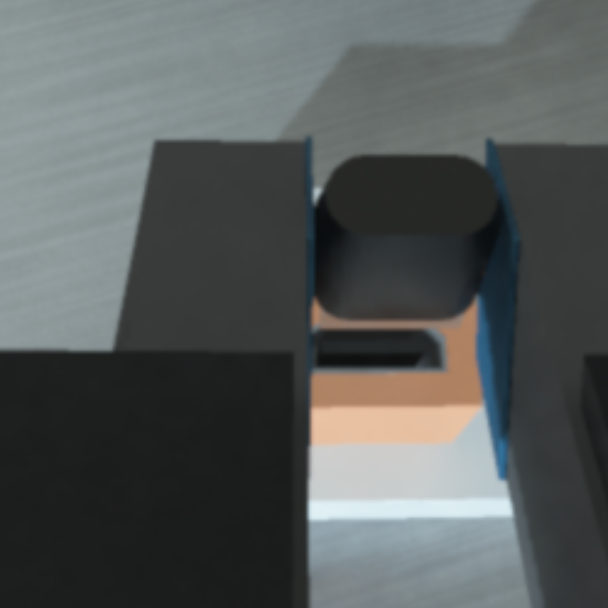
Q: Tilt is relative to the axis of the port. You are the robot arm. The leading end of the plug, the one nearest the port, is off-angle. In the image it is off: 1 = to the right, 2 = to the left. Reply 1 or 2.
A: 1
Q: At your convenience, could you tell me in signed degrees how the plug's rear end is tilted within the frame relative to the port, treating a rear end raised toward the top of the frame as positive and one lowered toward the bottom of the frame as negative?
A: +2°
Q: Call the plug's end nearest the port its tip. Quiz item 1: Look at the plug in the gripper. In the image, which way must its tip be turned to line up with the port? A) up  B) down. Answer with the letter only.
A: A
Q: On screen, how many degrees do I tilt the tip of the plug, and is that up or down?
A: 2°, up
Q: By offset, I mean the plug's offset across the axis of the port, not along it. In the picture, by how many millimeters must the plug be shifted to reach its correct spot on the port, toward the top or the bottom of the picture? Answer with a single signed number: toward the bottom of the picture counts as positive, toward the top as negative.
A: +1.2 mm
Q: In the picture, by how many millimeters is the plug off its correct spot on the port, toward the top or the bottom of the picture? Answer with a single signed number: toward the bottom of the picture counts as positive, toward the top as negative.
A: -1.2 mm
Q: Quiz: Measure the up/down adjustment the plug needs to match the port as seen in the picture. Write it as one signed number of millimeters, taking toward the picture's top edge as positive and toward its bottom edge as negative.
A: -1.2 mm
